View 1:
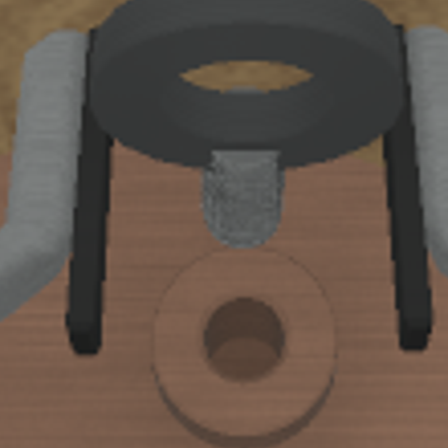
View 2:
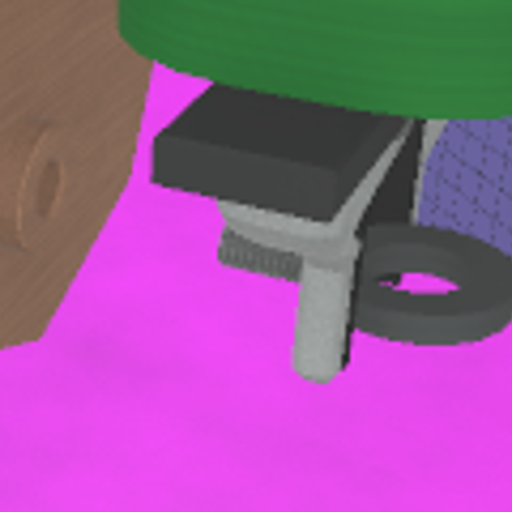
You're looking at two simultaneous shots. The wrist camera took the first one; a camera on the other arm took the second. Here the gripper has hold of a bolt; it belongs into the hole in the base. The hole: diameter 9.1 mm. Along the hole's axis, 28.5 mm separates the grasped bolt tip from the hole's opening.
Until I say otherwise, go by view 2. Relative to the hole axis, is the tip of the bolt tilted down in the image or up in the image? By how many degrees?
down, 1 degree

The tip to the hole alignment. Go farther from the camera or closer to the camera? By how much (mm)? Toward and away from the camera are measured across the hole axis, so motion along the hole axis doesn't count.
closer, 1 mm

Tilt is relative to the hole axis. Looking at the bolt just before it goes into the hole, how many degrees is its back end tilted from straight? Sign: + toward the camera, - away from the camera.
+2°

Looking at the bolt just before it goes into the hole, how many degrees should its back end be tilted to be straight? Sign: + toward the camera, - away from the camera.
-2°

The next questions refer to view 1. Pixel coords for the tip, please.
[242, 211]

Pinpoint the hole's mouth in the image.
[244, 335]

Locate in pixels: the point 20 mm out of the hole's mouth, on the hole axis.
[242, 260]

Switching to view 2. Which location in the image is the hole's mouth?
[50, 189]

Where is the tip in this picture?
[227, 240]

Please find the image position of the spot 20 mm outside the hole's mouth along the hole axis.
[173, 218]

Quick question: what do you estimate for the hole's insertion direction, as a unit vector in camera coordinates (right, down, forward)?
[-0.84, -0.22, 0.49]

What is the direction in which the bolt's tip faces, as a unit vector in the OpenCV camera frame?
[-0.83, -0.20, 0.52]

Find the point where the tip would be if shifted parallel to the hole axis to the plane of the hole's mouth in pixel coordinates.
[50, 197]

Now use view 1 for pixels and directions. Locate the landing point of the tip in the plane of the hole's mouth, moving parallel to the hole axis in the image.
[244, 322]
